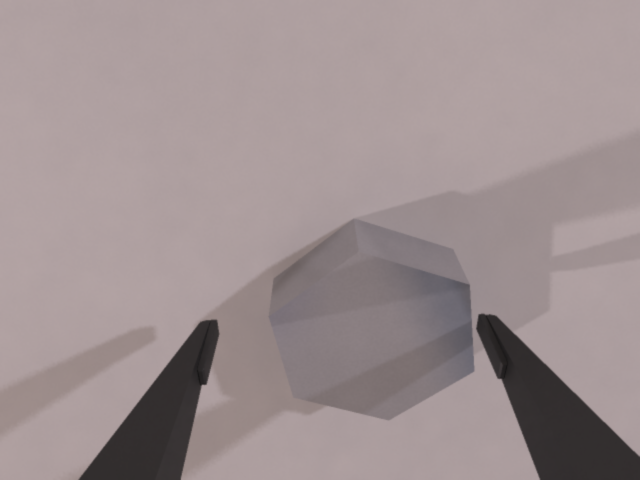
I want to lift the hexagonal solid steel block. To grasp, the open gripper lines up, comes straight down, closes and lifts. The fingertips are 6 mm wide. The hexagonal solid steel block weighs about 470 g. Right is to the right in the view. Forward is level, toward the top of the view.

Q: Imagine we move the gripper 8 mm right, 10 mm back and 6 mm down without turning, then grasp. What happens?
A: It's held firmly, and lifts cleanly.

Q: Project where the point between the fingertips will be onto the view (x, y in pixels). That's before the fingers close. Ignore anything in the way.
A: (370, 334)

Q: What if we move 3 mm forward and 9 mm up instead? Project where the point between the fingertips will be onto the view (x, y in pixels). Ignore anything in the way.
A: (349, 336)

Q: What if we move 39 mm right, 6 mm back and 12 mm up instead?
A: (484, 365)
